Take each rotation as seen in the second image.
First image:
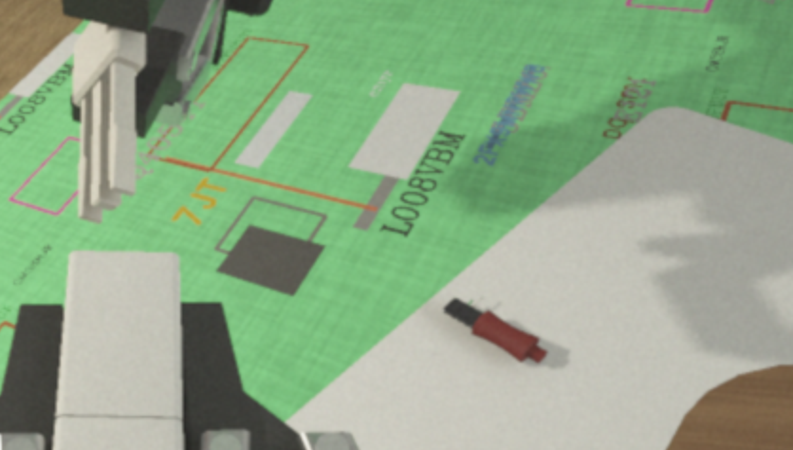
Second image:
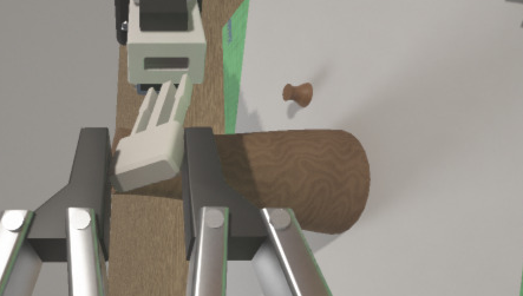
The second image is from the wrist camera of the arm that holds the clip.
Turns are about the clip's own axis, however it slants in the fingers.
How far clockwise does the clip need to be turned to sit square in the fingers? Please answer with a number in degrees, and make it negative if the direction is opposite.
30
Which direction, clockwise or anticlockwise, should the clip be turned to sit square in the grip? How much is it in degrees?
clockwise, 30°
